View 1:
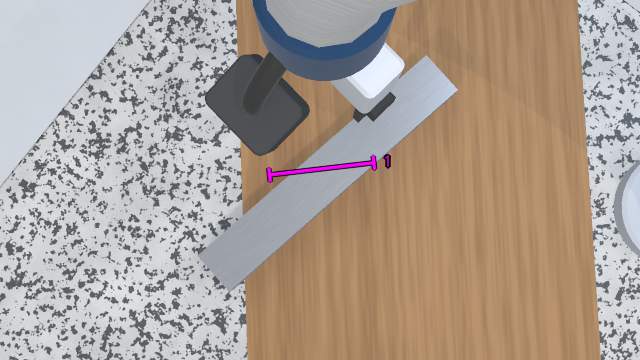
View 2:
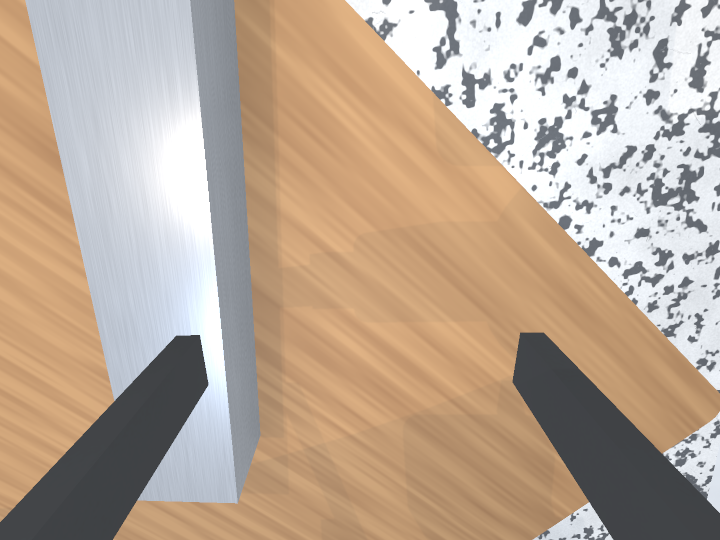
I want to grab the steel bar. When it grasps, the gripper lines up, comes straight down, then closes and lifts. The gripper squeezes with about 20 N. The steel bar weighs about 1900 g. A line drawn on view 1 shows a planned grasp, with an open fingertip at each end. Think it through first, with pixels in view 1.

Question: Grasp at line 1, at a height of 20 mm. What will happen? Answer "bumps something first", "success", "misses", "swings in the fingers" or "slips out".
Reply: Open fingertips: (269, 174) and (373, 162)
Way in: a finger hits the steel bar at (382, 156).
Answer: bumps something first
